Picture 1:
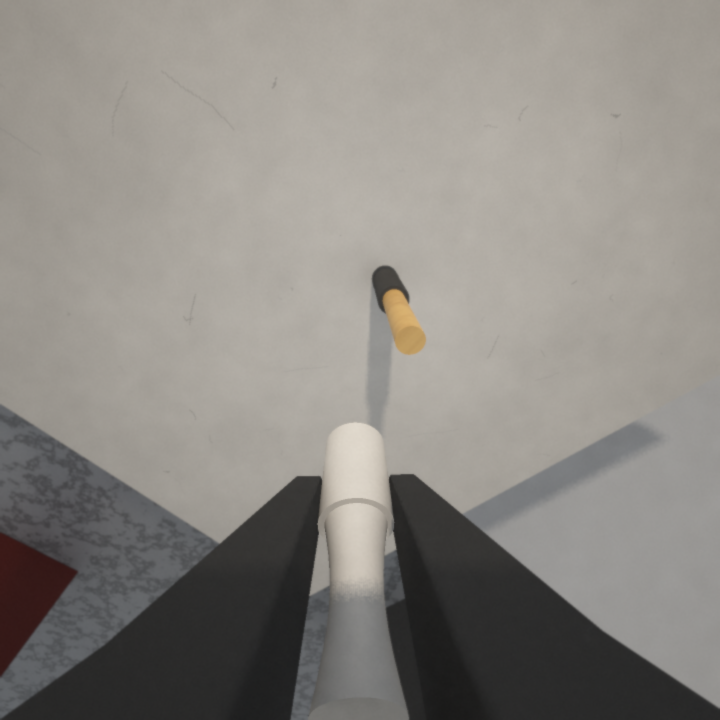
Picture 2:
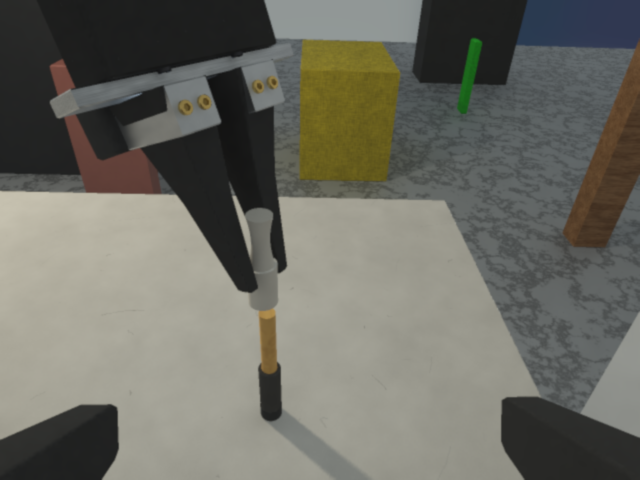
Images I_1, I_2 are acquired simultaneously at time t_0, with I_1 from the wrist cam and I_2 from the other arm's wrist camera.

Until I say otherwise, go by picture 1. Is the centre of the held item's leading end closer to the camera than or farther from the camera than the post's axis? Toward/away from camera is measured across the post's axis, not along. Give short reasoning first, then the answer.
Picture 1: leading end at (355, 445), post at (410, 340)
Picture 2: leading end at (263, 301), post at (267, 312)
Let g be the gap along the axis, d the offset away from picture 1's camera, and s the offset to the right in picture 1
s ≈ -19.6 mm
In picture 1 it looks 18.3 mm out along the axis: 0.41 g + 0.89 d + 0.21 s = 18.3
In picture 2 it looks 5.5 mm out along the axis: 0.73 g - 0.39 d + 0.56 s = 5.5
Solving: g = 28.9 mm, d = 11.9 mm
Final answer: farther
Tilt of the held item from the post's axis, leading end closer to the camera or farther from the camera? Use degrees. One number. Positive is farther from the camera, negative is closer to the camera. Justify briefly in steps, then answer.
If it were straight, the held item would be seen about 40° from end-on
It's seen about 40° from end-on
Its back end leans 40 - 40 = 0°
Final answer: 0
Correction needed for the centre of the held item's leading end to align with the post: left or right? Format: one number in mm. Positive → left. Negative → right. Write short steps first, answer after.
Leading end at (355, 445), post at (410, 340)
Gap along the axis ≈ 29.0 mm
Pushed straight on, it lands at (354, 385)
Its miss has a component of 63.1 px left
Scale that way ≈ 3.22 px/mm
Offset = 63.1 / 3.22 = 19.6 mm
Final answer: -19.6
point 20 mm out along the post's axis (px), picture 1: (423, 371)
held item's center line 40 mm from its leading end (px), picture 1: (357, 644)
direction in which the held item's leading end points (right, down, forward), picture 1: [-0.02, -0.43, 0.90]
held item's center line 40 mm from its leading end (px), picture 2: (259, 229)
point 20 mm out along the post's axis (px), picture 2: (265, 284)
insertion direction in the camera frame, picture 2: [-0.03, 0.82, 0.57]
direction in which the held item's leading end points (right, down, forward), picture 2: [-0.03, 0.82, 0.57]
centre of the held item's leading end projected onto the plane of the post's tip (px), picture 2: (265, 344)
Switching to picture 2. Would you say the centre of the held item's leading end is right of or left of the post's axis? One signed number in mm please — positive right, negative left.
-1.6
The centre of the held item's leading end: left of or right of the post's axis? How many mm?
left, 1.6 mm
